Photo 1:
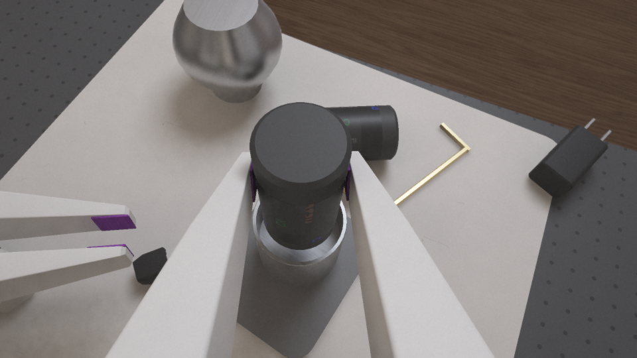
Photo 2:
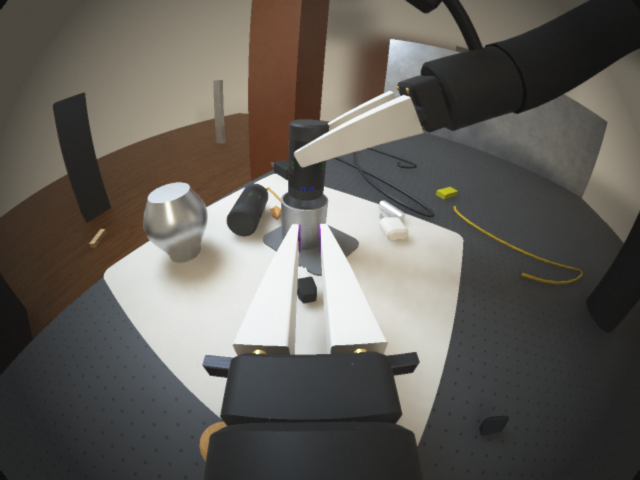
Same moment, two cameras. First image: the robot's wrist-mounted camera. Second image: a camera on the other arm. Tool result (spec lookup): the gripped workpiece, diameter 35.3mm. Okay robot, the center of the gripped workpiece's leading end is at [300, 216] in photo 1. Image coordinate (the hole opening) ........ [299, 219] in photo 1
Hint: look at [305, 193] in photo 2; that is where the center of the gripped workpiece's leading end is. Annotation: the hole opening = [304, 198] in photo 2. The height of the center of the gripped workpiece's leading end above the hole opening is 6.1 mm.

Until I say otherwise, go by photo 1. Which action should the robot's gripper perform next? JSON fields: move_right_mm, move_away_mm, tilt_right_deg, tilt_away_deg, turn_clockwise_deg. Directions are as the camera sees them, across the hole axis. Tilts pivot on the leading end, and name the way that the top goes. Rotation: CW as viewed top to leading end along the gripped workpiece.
{"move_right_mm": 0.0, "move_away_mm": 0.8, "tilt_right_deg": 0, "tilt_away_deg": 0, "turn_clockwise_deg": 0}
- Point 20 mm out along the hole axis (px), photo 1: [300, 203]
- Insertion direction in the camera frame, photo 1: [-0.04, 0.44, 0.90]
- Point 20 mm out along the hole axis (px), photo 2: [305, 180]
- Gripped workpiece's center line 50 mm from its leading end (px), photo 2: [308, 144]
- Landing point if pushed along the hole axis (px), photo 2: [305, 198]
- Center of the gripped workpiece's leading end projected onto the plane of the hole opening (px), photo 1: [299, 220]
